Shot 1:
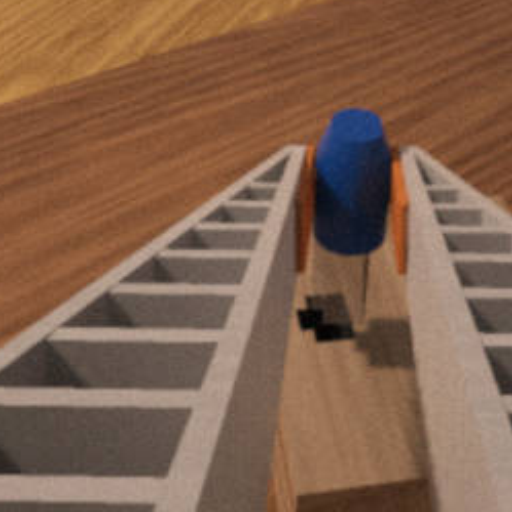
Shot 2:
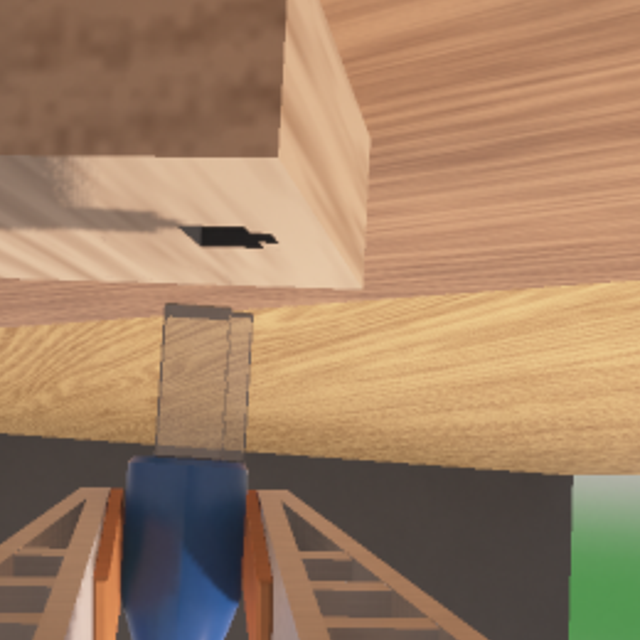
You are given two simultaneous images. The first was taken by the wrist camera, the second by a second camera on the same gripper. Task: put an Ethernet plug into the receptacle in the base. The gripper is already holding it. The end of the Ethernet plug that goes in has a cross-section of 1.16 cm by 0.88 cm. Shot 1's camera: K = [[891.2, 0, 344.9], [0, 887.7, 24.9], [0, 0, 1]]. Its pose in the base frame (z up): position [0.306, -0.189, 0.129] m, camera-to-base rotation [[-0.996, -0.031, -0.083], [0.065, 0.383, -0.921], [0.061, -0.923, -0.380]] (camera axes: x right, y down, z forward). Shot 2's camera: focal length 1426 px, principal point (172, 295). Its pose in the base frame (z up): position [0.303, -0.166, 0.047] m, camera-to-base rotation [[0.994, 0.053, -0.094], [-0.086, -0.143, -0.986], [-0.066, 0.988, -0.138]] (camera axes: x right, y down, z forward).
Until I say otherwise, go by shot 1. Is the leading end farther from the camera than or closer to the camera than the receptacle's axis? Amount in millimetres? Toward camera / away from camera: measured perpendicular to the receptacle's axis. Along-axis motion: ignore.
Closer, 7 mm
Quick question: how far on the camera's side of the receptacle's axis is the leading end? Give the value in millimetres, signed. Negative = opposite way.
+7
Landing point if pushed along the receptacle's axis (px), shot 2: (203, 224)
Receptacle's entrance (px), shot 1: (329, 317)
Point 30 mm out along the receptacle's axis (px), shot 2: (203, 521)
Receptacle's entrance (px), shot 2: (221, 237)
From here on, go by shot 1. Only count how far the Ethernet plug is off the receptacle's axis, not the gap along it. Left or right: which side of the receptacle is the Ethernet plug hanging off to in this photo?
right
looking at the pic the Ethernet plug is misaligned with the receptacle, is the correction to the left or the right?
to the left
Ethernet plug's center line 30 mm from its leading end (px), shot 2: (178, 614)
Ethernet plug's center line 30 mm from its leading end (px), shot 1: (355, 146)
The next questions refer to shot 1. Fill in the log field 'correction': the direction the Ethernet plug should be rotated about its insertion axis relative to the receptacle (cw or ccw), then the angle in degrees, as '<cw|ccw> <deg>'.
ccw 13
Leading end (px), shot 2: (197, 311)
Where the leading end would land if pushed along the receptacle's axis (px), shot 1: (340, 343)
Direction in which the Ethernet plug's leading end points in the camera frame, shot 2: [0.07, -0.99, 0.14]
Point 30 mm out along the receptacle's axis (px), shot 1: (339, 173)
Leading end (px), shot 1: (343, 301)
